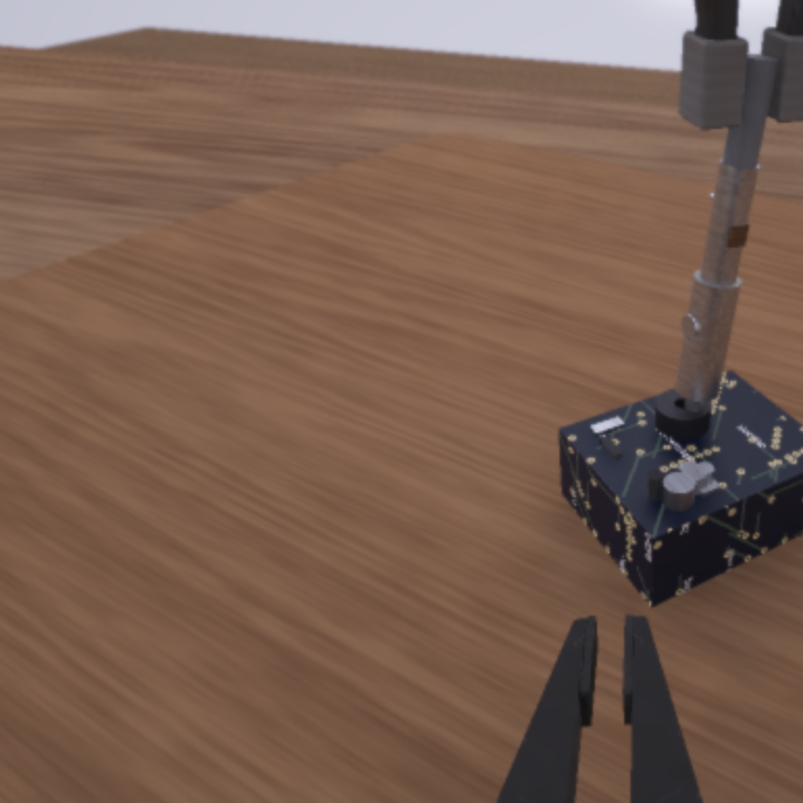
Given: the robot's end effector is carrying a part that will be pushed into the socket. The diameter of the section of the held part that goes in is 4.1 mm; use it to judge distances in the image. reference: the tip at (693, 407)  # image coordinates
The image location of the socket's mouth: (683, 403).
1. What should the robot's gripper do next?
Swing the part's top 6° left and 3° towards the camera, pivoting on its tip. Move the part 2.4 mm left and 1.8 mm away from the camera. Then push it straight in.
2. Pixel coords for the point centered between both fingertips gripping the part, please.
(747, 117)
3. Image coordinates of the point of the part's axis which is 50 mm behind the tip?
(732, 202)
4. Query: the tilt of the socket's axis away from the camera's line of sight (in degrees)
55°
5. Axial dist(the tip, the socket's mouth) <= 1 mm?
yes
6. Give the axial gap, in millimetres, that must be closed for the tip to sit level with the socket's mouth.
0.4 mm
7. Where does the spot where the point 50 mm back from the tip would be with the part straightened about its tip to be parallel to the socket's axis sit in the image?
(706, 204)
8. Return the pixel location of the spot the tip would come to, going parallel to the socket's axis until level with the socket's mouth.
(693, 408)
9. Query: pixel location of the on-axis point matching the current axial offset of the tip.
(683, 402)
